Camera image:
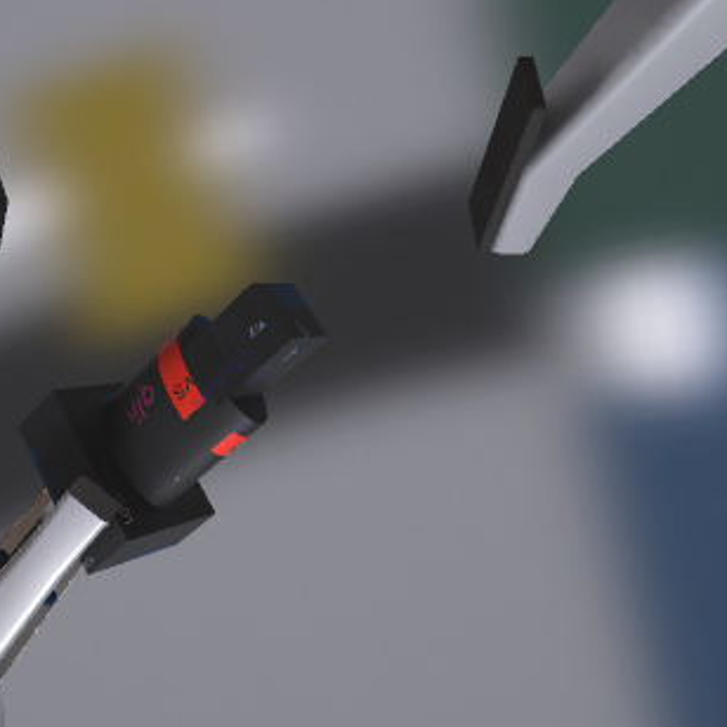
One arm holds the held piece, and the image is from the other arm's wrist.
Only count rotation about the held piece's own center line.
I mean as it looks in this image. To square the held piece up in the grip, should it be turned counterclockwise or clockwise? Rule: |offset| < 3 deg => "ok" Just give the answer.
Counterclockwise

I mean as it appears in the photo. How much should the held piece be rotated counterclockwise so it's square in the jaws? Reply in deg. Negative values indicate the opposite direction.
28

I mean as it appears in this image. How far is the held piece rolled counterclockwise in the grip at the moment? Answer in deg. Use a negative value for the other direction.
-28

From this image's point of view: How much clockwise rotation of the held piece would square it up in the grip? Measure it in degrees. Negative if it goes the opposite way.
-28
